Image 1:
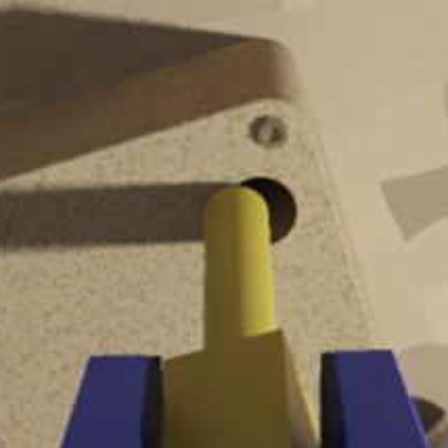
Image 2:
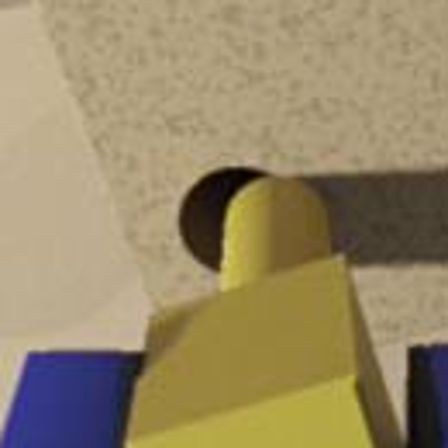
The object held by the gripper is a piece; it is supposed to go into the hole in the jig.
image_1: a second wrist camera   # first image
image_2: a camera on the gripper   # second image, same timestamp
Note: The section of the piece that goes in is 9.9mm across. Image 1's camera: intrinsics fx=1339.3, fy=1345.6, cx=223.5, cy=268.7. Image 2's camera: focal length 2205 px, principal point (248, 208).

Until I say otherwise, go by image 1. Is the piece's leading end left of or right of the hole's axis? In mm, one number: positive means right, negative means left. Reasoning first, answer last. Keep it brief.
Leading end at (235, 214), hole at (259, 212)
Gap along the axis ≈ 1.0 mm
Pushed straight in, it lands at (235, 211)
Its miss has a component of 24.1 px left
Scale that way ≈ 6.35 px/mm
Offset = 24.1 / 6.35 = 3.8 mm
So: -3.8

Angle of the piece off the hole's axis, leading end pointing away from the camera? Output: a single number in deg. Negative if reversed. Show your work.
If it were straight, the piece would be seen about 21° from end-on
It's seen about 31° from end-on
Its rear end leans 31 - 21 = 10° away from the camera, so its leading end points toward the camera
So: -10
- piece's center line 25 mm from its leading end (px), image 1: (238, 304)
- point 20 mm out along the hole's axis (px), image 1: (263, 262)
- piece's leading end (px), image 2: (277, 226)
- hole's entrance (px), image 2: (238, 221)
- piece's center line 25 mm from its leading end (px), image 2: (277, 302)
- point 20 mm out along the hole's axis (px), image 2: (236, 315)
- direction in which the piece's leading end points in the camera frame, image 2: [0.01, -0.25, 0.97]
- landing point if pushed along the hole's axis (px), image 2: (277, 222)
